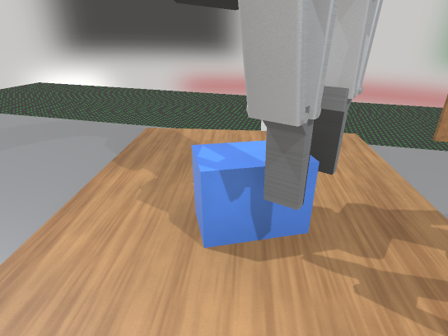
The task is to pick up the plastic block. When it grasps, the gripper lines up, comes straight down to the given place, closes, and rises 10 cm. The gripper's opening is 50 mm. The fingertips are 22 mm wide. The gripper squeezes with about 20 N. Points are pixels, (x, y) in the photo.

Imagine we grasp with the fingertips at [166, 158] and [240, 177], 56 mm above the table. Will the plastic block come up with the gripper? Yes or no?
No
